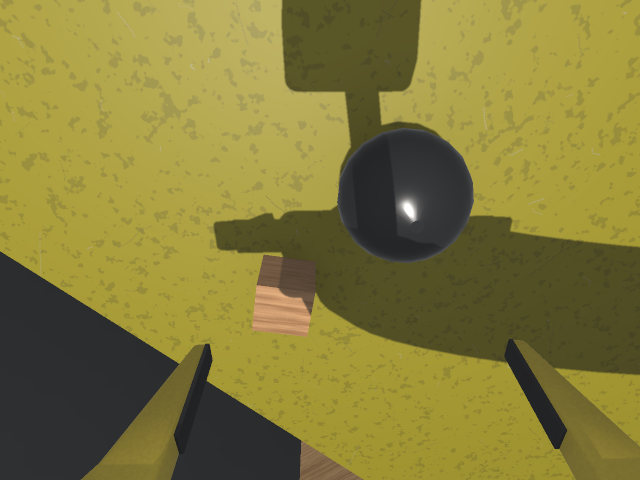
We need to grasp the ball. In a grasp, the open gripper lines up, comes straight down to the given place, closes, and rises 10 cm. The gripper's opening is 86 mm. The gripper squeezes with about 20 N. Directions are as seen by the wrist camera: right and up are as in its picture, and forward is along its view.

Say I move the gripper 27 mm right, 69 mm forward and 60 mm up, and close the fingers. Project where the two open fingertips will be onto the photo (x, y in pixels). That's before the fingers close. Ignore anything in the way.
(309, 180) and (495, 177)

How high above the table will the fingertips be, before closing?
33 mm

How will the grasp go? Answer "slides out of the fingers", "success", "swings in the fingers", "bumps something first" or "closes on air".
success
